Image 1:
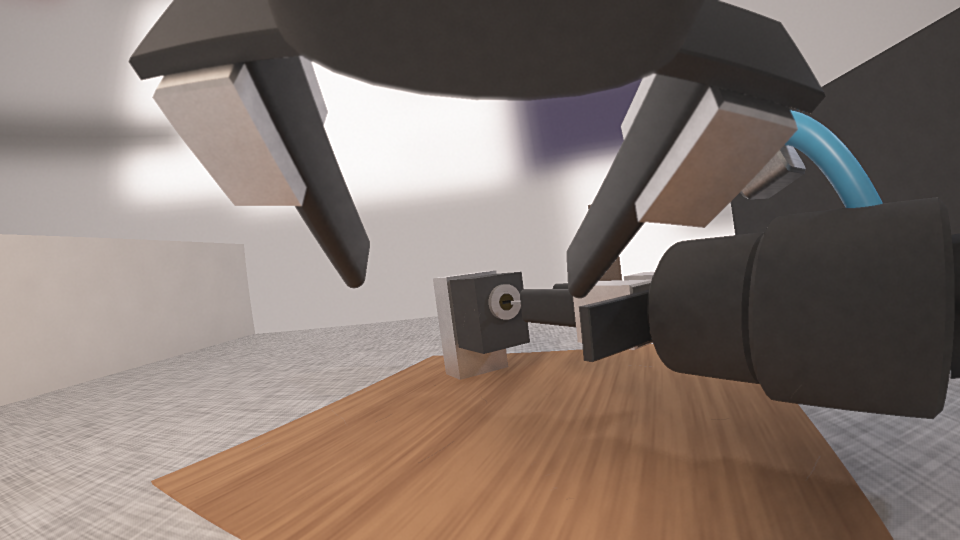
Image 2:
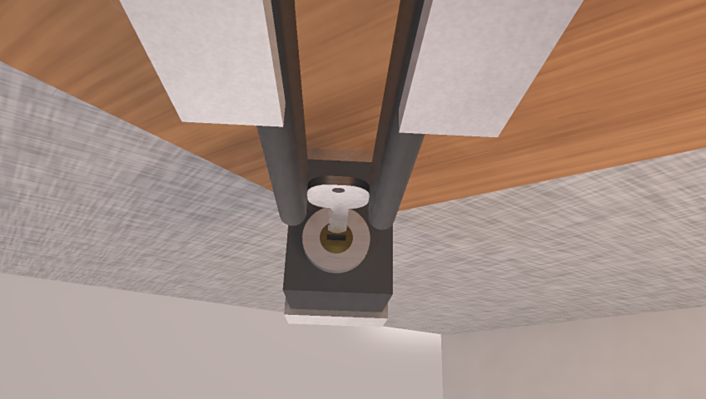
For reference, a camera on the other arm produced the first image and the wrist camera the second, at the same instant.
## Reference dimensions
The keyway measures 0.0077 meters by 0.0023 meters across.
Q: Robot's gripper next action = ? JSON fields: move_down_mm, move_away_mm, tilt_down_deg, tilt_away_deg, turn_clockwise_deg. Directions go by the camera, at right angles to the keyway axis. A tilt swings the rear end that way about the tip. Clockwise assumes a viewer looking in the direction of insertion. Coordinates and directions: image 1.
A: {"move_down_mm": 0.0, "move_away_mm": 0.0, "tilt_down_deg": 0, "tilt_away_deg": 0, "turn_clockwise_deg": 0}
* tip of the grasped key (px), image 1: (512, 302)
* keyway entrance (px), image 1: (506, 302)
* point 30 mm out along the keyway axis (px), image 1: (529, 302)
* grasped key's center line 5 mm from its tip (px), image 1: (516, 302)
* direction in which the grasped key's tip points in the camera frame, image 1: [-0.48, 0.05, 0.88]
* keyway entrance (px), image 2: (336, 237)
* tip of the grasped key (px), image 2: (336, 230)
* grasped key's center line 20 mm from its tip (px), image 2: (337, 212)
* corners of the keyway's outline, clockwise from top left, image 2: (326, 234), (346, 235), (345, 240), (326, 239)
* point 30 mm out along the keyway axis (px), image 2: (337, 210)
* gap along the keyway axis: 8.4 mm
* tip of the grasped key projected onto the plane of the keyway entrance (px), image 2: (336, 237)
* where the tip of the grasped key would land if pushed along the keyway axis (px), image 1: (506, 302)
